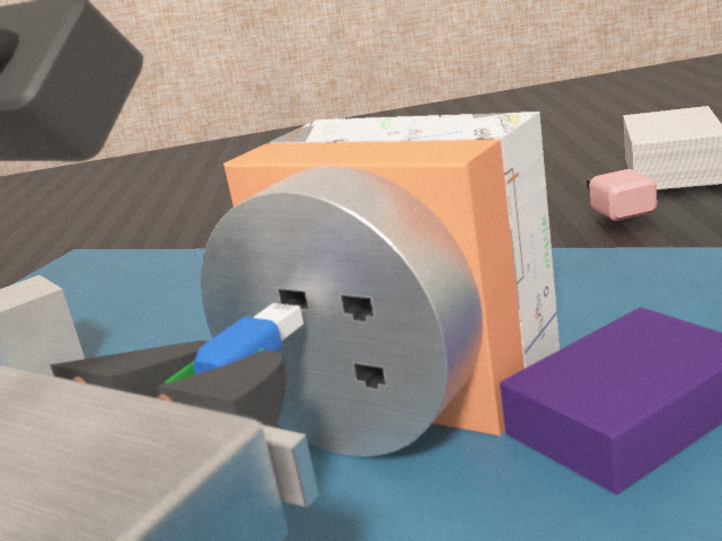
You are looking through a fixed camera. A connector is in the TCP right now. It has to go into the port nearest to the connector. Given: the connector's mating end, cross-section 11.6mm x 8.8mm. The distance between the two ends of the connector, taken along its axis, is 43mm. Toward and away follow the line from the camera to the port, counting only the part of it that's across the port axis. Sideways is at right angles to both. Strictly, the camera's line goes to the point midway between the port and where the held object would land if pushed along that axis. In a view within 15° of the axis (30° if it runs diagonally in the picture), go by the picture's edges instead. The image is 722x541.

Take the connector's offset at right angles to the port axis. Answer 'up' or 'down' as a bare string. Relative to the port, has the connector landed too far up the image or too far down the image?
down
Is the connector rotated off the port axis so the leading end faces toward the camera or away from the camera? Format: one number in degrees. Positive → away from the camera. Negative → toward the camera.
0
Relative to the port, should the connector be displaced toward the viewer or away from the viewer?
Toward the viewer
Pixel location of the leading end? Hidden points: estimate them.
x=288, y=313
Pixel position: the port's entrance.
x=293, y=298
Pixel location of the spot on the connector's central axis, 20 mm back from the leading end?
x=253, y=339
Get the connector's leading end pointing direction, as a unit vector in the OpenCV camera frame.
[0.51, -0.39, 0.76]
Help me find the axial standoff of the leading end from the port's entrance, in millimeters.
4 mm
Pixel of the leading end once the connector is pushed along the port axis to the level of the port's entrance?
x=295, y=308
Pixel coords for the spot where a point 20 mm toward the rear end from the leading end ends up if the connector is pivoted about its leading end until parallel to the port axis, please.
x=253, y=339
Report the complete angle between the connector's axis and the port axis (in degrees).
0°
